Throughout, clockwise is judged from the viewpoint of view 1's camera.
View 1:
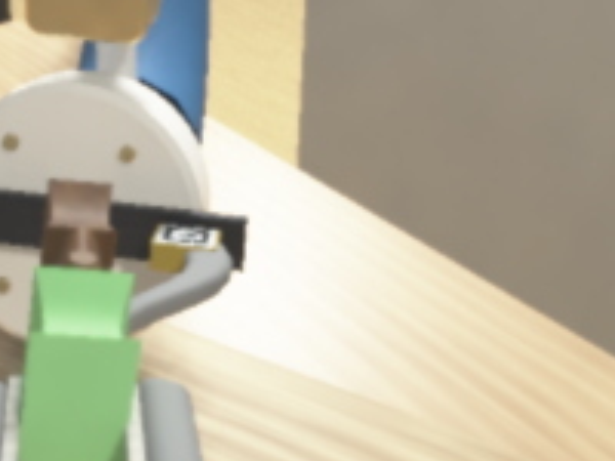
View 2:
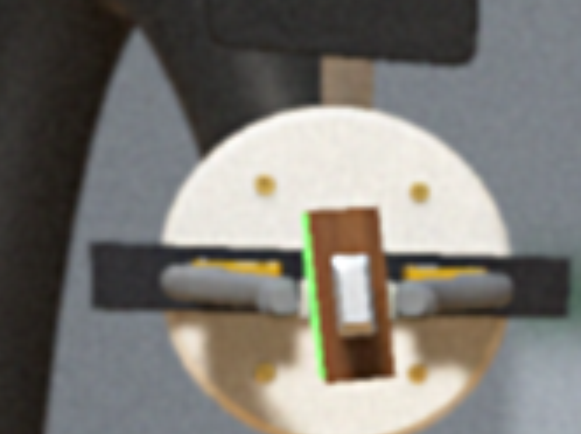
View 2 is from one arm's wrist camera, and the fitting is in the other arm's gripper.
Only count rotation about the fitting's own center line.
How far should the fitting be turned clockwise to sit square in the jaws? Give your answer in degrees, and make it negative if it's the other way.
-6
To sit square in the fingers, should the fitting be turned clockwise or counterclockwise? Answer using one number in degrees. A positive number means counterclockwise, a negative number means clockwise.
6
